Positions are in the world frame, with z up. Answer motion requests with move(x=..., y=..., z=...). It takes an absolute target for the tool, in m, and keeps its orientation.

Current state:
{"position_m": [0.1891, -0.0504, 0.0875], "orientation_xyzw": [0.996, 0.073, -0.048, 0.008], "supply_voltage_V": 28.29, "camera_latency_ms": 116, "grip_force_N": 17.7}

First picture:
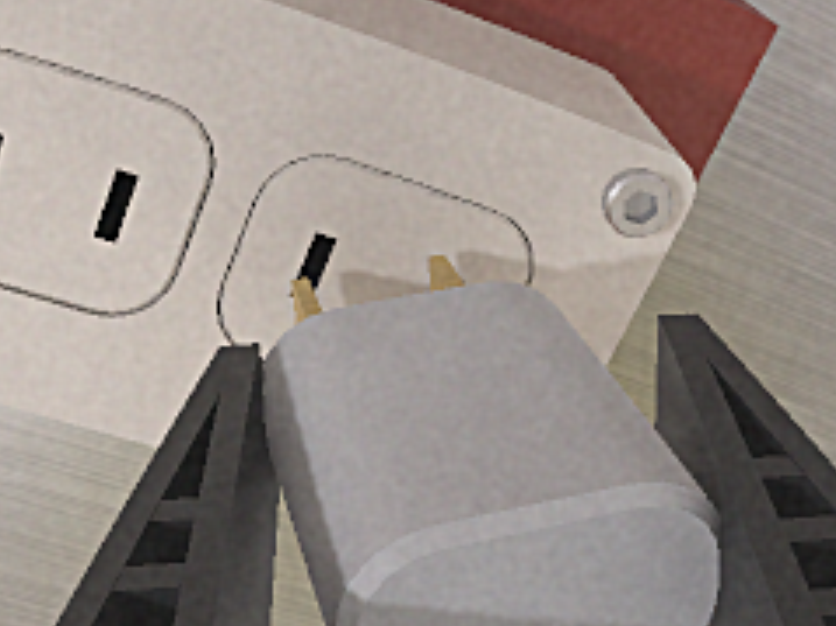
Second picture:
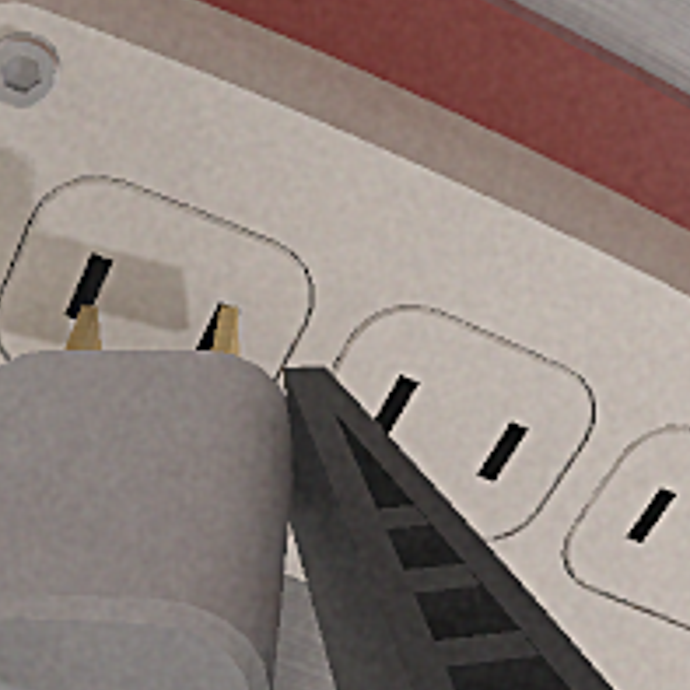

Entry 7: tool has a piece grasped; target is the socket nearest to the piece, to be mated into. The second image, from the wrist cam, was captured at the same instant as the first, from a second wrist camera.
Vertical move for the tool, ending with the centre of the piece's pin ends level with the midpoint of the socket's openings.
move(x=0.1891, y=-0.0504, z=0.0842)
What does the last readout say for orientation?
[0.996, 0.073, -0.048, 0.008]
